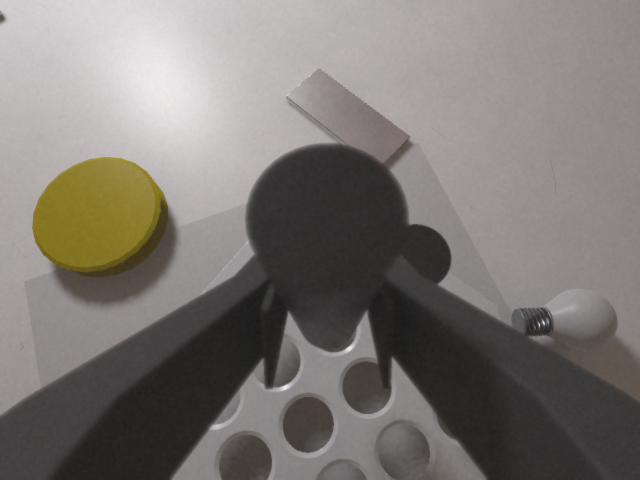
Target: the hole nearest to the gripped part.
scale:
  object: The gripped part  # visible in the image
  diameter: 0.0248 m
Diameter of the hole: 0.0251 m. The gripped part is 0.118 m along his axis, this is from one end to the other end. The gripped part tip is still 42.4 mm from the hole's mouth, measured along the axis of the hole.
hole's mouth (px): (333, 327)
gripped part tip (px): (327, 319)
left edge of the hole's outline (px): (309, 327)
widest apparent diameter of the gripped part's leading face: 59 px
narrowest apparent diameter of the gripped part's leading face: 58 px
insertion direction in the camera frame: [-0.02, 0.33, 0.94]
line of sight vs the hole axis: 7°
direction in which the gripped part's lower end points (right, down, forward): [-0.01, 0.33, 0.94]
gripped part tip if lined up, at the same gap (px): (335, 315)
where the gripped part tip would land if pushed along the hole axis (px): (327, 330)

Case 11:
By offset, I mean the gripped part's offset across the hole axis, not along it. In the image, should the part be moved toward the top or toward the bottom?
Top

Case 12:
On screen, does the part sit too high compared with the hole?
No

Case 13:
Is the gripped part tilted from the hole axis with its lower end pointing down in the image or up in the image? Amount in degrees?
0°

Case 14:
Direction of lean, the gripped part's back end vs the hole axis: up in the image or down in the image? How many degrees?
0°
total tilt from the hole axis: 1°
